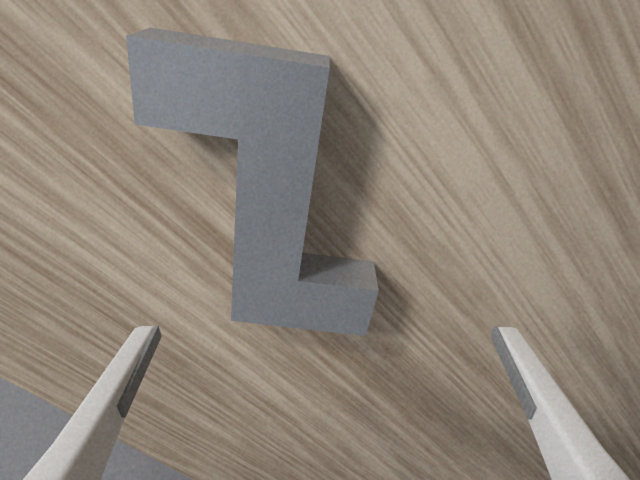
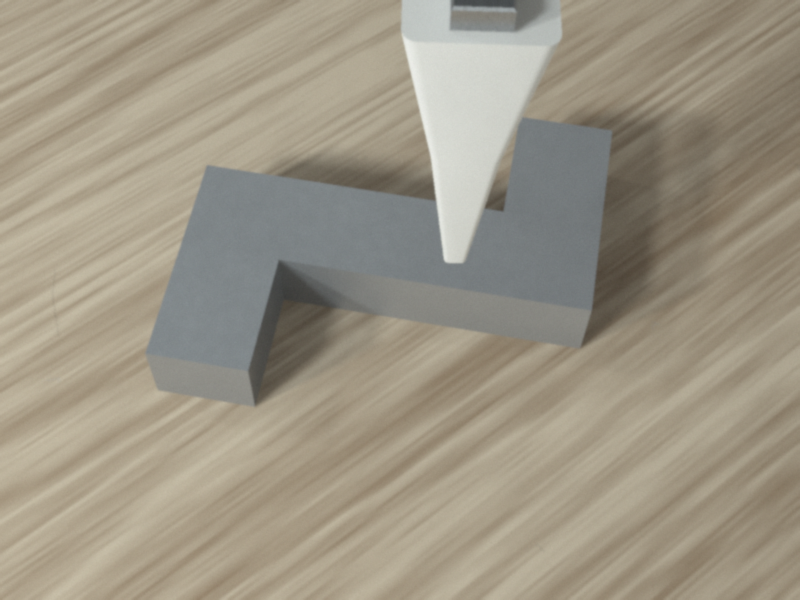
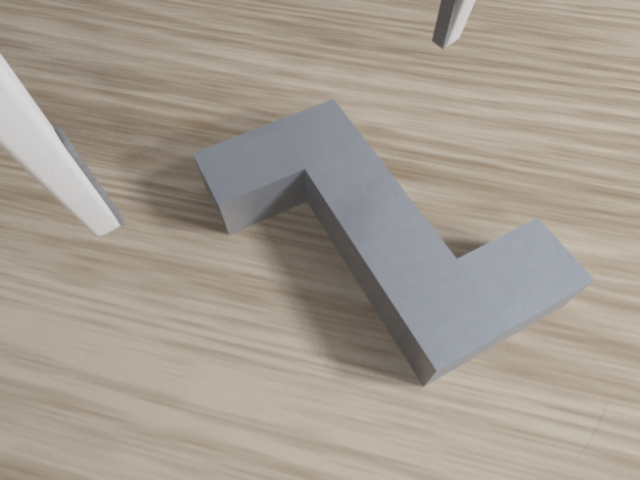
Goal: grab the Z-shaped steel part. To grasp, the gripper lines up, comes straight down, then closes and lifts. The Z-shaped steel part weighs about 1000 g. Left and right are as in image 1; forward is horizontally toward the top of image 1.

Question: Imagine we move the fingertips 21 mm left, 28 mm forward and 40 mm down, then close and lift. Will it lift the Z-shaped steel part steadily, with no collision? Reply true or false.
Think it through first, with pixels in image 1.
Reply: Open fingertips: [123, 199] and [414, 198]
Their height above the table: 30 mm
Way in: clear.
Between the pads: nothing. They close 8 mm short of it.
Answer: false
